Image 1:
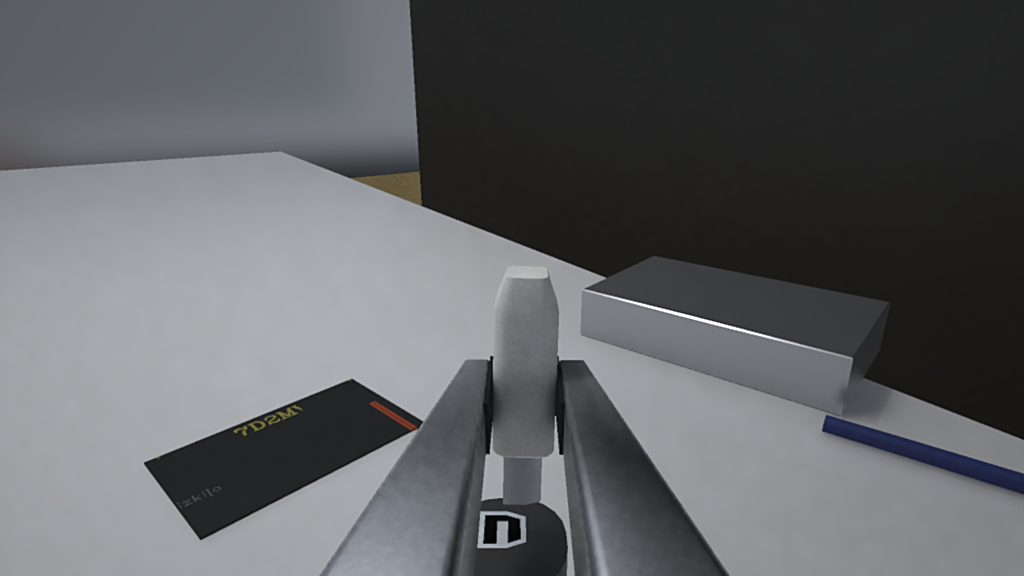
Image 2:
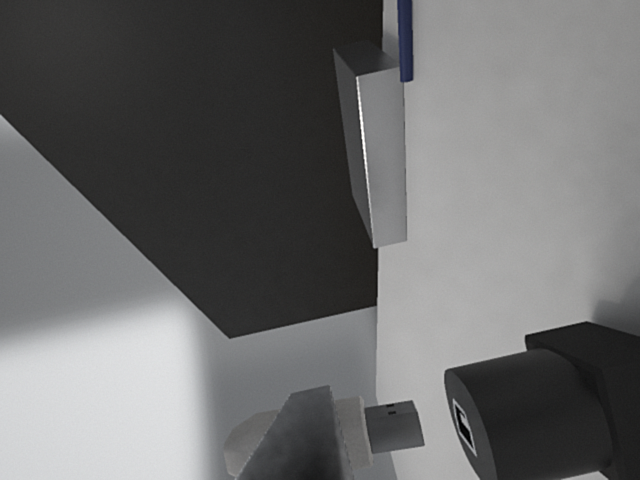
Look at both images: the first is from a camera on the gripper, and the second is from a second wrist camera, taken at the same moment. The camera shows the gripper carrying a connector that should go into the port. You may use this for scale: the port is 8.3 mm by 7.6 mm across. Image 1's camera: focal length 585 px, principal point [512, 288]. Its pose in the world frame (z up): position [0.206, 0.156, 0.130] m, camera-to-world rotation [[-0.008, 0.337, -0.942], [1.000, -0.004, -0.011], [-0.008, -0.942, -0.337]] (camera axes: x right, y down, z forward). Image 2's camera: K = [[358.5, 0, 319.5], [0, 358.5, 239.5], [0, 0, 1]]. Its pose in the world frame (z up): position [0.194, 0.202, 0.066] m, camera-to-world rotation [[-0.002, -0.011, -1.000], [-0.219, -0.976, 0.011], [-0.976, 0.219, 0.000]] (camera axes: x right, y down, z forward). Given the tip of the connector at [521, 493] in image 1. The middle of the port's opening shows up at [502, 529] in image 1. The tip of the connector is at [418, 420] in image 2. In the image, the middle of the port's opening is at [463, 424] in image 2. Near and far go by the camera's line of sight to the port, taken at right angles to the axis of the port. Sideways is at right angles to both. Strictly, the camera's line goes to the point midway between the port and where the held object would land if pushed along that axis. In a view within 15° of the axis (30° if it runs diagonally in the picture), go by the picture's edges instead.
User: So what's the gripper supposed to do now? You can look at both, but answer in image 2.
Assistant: Tilt the connector's back end 3.3° toward the bottom of the picture and 3.3° nearer to the camera, pivoting on its tip. Shift the connector 2.8 mm toward the bottom of the picture and 3.4 mm further from the camera. Then guide it straight in.
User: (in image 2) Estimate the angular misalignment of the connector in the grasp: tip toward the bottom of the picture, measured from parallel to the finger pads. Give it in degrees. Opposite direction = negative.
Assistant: 1.3
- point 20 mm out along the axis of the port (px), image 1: [501, 447]
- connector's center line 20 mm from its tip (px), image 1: [524, 401]
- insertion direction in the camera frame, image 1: [0.01, 0.94, 0.34]
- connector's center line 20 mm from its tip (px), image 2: [334, 433]
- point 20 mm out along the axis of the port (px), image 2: [380, 443]
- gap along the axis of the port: 10.4 mm
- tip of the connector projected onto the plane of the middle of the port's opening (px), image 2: [461, 410]
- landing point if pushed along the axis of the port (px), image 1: [522, 534]
